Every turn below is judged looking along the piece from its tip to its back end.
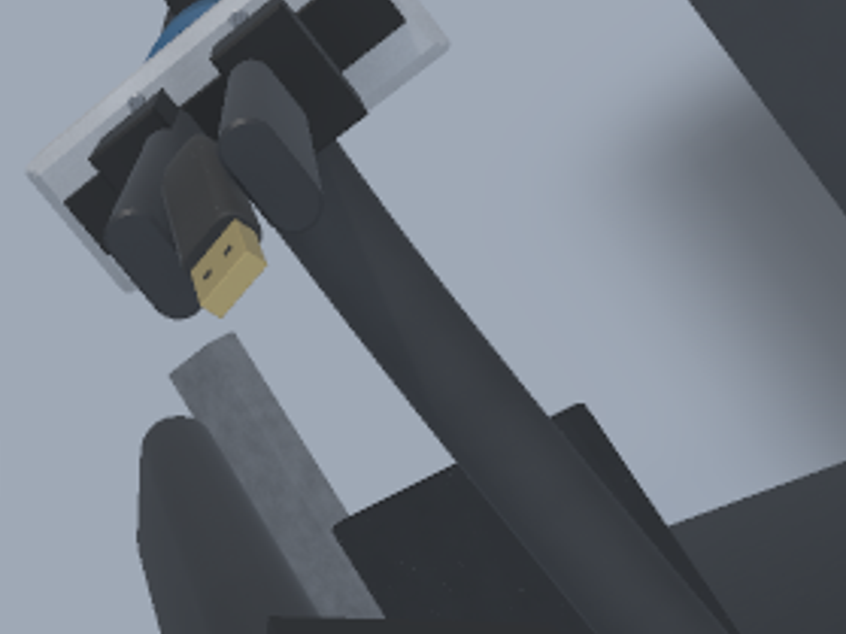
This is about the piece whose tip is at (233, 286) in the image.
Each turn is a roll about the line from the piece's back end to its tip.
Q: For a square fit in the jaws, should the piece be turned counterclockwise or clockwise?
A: clockwise
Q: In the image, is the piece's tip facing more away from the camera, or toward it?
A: toward
